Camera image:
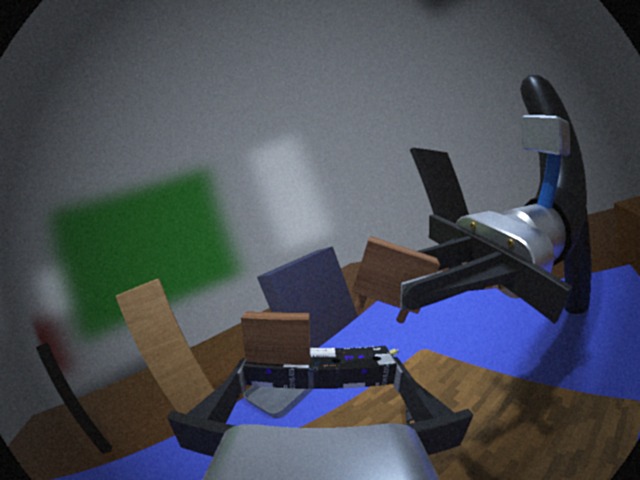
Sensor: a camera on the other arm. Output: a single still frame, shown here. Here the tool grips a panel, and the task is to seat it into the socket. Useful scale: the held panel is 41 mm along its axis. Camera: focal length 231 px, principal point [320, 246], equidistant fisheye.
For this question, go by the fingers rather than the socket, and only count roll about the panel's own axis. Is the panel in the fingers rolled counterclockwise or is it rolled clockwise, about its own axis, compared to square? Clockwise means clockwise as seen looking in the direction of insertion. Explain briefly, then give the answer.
Across its leading end, its midline runs from [354, 305] to [403, 322]
Square in the fingers, that would run from [355, 313] to [400, 315]
So it's rolled about 30° clockwise
Answer: Clockwise
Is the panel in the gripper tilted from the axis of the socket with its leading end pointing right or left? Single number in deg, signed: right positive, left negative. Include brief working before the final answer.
Leading end at [379, 314]
30 mm back along its center line: [397, 268]
If it were straight, that would be at [381, 262]
The difference has a component of 15.4 px right
At about 1.84 px/mm, that's 15.4 / 1.84 = 8.4 mm
Its rear end leans asin(8.4 / 30) = 16° that way, so its leading end points left
Answer: -16
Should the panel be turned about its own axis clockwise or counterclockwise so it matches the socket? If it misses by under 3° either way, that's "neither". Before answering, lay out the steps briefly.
Across its leading end, its midline runs from [354, 305] to [403, 322]
Matched to the socket, that would run from [354, 310] to [402, 318]
So it's rolled about 18° clockwise
Answer: Counterclockwise
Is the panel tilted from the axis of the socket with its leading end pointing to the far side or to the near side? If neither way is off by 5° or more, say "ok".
Far side
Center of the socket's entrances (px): [356, 359]
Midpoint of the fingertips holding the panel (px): [391, 285]
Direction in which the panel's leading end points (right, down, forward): [-0.23, 0.92, 0.32]
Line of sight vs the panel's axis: 60°
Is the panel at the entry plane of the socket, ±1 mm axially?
No
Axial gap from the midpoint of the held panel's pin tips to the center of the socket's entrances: 30.2 mm
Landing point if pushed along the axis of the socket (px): [375, 359]
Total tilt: 20°
